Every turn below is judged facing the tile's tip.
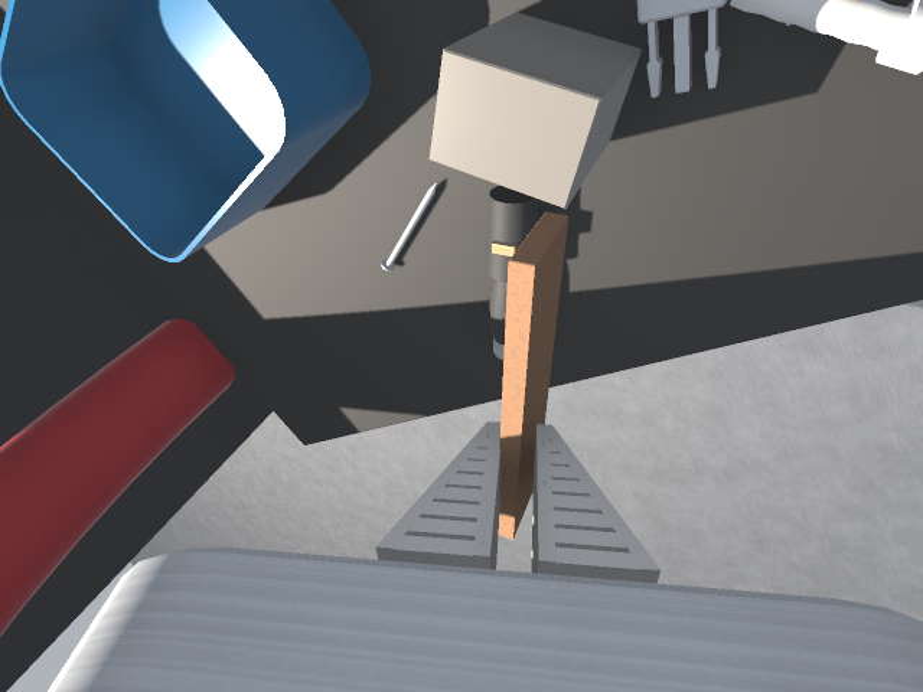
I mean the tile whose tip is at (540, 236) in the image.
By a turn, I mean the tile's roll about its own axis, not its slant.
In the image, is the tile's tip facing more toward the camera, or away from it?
toward
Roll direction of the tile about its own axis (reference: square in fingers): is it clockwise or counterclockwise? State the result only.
clockwise
